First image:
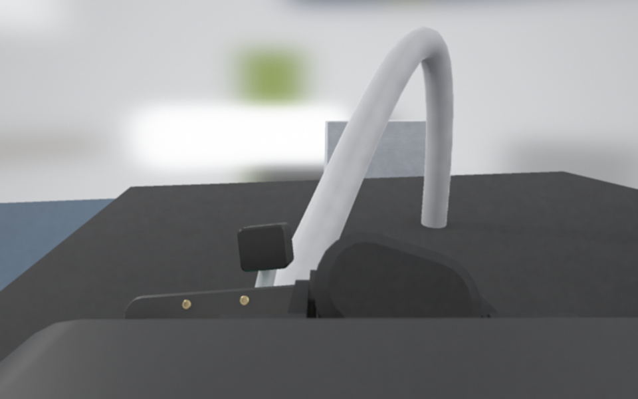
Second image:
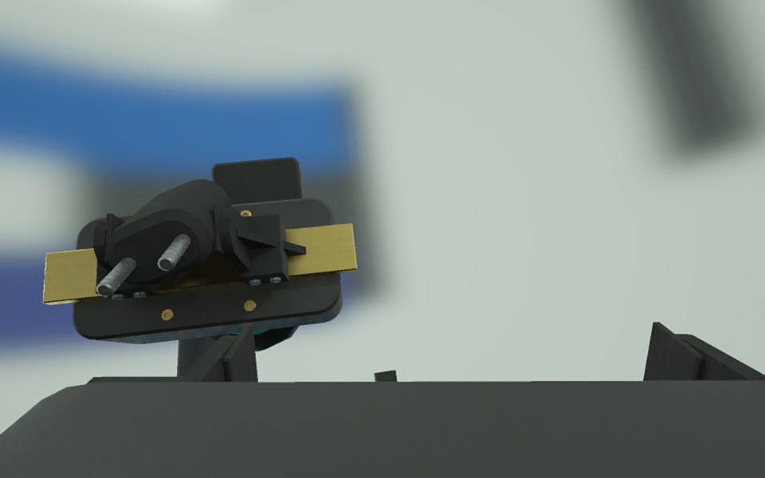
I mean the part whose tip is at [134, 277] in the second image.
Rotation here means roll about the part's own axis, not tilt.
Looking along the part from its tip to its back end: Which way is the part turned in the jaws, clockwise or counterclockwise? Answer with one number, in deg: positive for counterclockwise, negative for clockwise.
18.5

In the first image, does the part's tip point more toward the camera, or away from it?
Away

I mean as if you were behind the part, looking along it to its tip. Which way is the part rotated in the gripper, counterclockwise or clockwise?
Clockwise

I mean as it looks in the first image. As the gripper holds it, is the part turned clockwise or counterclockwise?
Clockwise
